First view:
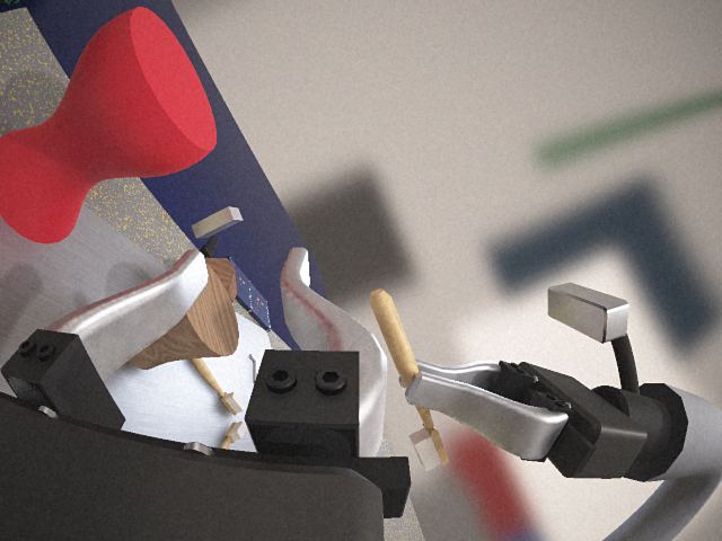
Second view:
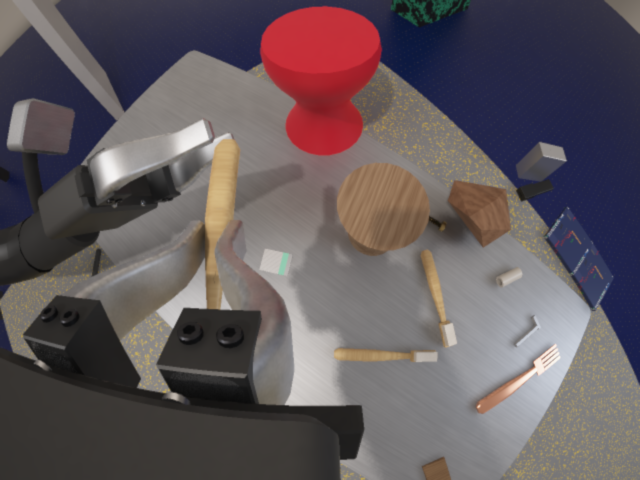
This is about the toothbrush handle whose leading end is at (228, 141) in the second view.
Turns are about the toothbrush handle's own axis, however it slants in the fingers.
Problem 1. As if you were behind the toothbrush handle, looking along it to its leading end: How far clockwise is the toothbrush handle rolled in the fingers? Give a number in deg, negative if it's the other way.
8
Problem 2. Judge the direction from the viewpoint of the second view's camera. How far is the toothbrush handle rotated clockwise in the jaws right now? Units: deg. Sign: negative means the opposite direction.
8
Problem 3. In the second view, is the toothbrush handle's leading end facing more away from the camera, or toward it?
away
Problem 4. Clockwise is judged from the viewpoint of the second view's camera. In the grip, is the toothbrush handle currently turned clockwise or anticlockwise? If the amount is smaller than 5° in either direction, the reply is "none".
clockwise
